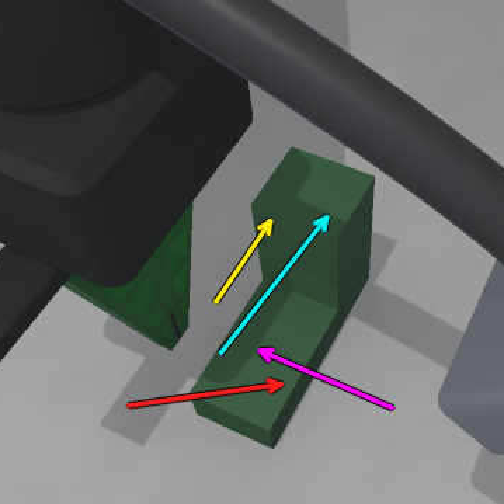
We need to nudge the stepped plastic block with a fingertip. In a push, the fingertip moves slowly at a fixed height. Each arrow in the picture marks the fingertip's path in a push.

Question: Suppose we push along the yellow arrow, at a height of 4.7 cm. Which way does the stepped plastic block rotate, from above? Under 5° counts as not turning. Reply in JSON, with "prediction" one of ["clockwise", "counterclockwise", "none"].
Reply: {"prediction": "clockwise"}
